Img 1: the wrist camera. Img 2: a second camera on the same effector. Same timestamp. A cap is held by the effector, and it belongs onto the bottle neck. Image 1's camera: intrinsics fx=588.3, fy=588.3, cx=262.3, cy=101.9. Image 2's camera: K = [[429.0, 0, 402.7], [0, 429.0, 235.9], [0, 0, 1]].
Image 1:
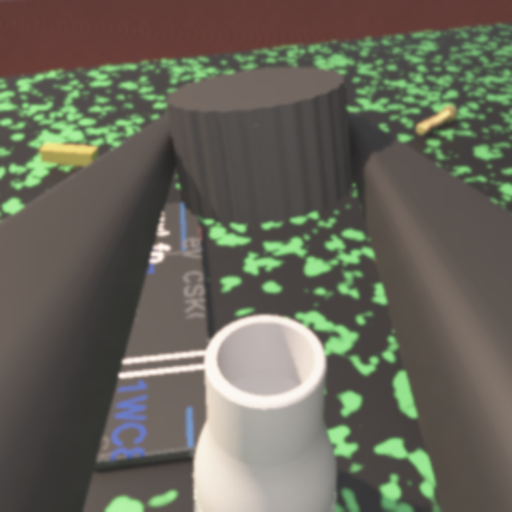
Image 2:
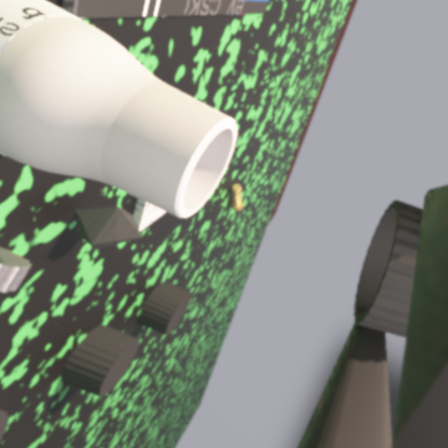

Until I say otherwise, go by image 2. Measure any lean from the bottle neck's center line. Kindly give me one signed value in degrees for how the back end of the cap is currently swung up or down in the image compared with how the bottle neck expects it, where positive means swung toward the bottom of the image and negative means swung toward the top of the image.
-9°
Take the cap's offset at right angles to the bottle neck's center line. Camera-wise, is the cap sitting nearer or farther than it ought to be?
nearer
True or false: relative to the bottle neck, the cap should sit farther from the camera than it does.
True
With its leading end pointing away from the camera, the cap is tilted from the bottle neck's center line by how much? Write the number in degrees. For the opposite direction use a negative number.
-3
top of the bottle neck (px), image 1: [265, 356]
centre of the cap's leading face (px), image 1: [267, 185]
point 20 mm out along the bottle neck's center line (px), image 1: [265, 278]
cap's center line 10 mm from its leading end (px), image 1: [260, 133]
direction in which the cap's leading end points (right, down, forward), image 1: [0.12, 0.96, 0.24]
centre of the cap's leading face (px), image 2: [375, 260]
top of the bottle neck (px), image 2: [209, 169]
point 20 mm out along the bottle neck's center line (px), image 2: [289, 209]
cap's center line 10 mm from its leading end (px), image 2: [413, 272]
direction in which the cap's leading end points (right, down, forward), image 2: [-0.92, -0.31, -0.23]
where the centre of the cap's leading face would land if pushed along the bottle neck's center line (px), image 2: [200, 174]
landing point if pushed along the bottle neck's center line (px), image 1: [266, 373]
